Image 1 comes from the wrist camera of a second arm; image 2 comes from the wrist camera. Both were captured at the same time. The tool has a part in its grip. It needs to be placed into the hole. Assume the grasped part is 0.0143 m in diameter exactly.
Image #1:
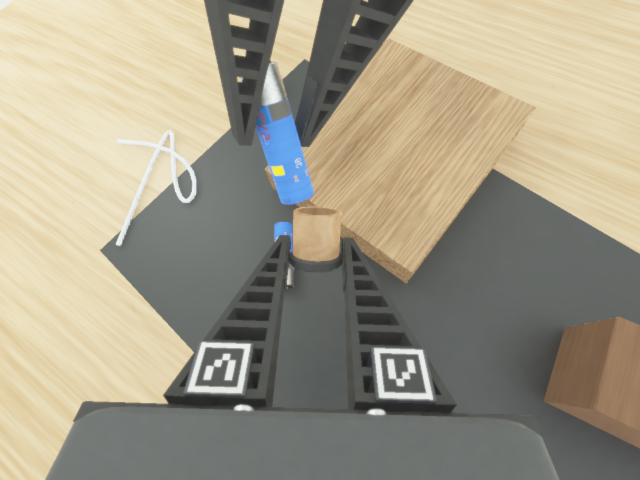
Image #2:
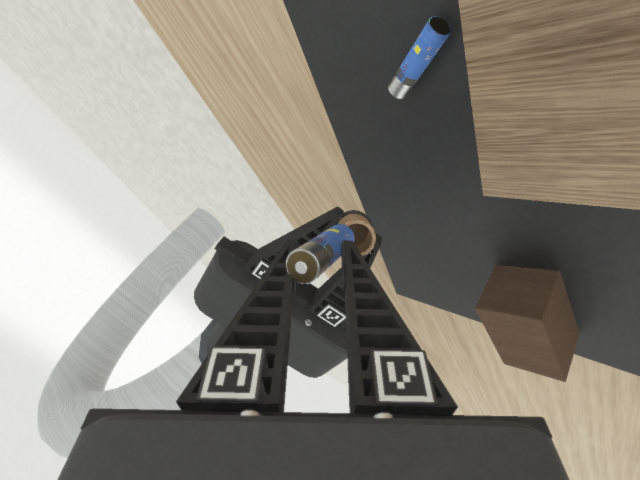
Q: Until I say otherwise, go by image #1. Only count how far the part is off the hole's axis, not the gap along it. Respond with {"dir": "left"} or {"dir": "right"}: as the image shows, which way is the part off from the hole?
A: {"dir": "left"}

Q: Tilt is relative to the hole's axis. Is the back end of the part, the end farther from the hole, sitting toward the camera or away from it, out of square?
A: Toward the camera

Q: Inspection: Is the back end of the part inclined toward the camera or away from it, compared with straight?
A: The back end is inclined 12° toward the camera.

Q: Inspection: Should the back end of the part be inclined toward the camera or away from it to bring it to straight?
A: The back end should be inclined 12° away from the camera.

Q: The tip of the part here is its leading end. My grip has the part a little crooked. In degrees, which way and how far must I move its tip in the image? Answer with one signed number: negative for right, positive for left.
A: 17°

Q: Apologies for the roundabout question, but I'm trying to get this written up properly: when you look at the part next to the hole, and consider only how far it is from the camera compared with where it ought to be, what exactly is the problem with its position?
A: It's too close to the camera
